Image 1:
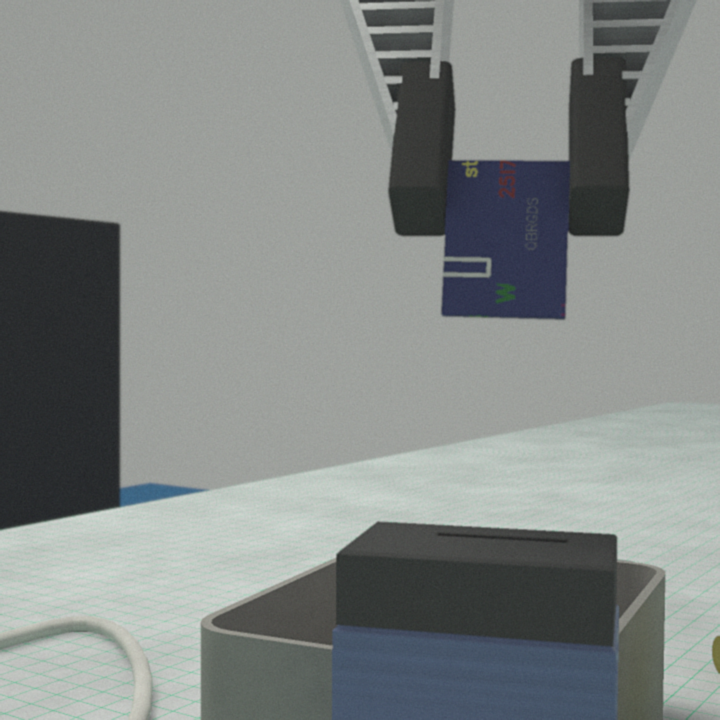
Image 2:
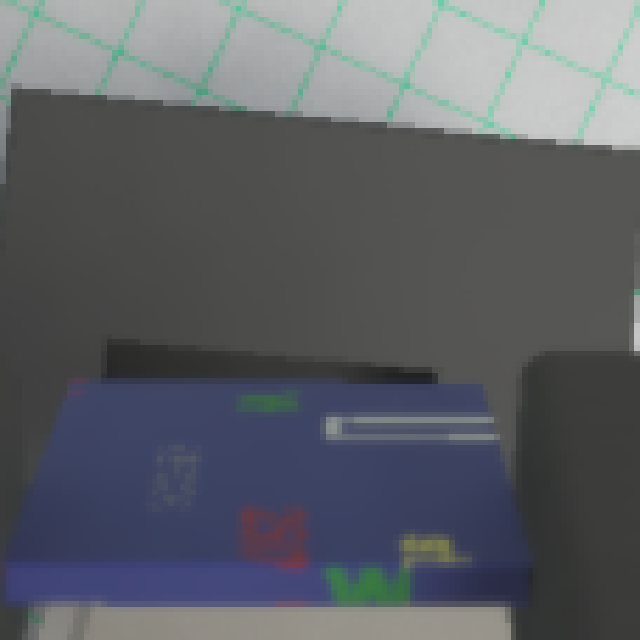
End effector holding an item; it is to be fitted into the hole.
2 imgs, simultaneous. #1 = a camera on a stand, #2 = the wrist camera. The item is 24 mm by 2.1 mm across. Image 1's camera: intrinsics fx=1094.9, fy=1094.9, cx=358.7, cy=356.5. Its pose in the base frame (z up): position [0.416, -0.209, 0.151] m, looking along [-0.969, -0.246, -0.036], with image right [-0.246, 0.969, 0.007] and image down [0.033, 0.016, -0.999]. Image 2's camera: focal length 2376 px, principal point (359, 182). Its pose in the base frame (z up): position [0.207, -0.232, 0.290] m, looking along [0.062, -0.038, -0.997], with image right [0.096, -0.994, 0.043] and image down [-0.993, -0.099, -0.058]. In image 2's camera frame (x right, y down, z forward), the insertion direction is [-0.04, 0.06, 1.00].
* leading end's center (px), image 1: (502, 317)
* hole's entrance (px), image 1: (501, 537)
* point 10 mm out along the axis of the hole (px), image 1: (502, 486)
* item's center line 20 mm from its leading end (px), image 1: (506, 219)
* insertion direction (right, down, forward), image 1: [-0.01, 1.00, 0.04]
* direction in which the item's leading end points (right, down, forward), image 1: [-0.06, 0.98, -0.19]
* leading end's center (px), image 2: (277, 398)
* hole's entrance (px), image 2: (269, 379)
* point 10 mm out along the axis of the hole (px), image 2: (270, 382)
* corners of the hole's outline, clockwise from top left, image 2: (105, 340), (436, 371), (432, 417), (101, 386)
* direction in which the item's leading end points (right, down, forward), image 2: [-0.02, -0.18, 0.98]
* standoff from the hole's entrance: 43.0 mm
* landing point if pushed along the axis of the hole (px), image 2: (272, 380)
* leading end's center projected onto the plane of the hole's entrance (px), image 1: (500, 537)
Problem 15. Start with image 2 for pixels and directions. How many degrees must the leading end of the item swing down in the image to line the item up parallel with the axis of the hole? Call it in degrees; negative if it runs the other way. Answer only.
14
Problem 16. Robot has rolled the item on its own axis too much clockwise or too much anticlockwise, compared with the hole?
anticlockwise
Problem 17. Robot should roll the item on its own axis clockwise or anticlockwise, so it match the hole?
clockwise
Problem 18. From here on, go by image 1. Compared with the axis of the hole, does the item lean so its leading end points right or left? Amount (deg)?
2 deg left
